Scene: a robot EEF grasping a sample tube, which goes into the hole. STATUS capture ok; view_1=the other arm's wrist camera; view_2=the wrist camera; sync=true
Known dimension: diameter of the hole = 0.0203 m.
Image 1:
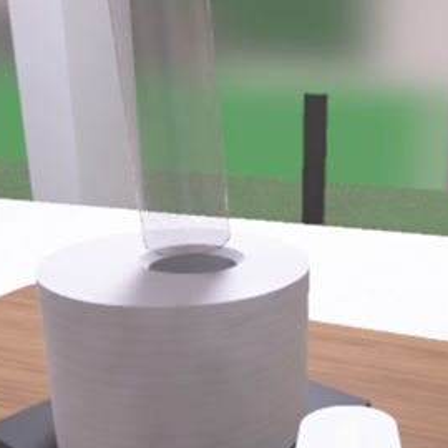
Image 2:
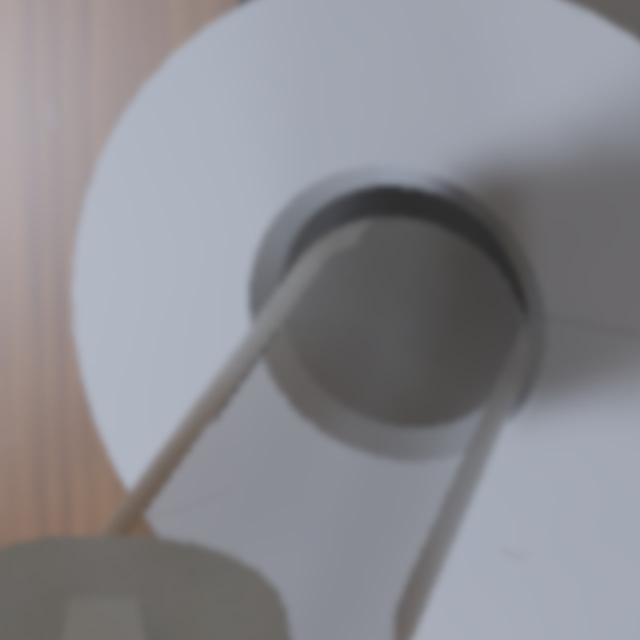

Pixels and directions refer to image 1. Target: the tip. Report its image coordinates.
(188, 244)

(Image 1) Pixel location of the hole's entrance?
(193, 257)

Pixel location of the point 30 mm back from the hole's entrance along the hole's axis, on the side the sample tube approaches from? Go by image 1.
(187, 125)

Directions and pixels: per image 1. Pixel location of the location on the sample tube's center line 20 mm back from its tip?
(177, 156)

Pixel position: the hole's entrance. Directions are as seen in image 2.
(393, 315)

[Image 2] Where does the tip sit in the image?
(403, 333)

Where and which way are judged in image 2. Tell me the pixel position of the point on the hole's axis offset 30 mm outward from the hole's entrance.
(269, 454)

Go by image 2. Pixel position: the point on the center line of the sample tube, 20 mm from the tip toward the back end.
(344, 436)

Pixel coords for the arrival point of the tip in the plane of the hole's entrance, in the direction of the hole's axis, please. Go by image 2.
(417, 317)

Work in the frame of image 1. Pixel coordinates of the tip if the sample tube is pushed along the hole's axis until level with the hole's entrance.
(188, 260)

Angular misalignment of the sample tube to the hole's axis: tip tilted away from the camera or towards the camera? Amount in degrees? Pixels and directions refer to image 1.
2° away

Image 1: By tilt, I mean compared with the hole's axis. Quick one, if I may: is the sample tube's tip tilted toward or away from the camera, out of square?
Away

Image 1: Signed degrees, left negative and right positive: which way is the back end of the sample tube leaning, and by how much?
-4°

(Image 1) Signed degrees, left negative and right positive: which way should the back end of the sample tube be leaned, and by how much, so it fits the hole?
+4°

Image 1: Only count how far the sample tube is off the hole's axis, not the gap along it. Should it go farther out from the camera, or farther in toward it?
Farther out from the camera, 2 mm.

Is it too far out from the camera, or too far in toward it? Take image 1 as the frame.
Too far in toward the camera, 2 mm.

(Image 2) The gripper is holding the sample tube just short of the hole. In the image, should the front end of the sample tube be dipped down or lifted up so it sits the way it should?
down

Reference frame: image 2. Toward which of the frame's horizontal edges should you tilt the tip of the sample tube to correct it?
Toward the bottom edge
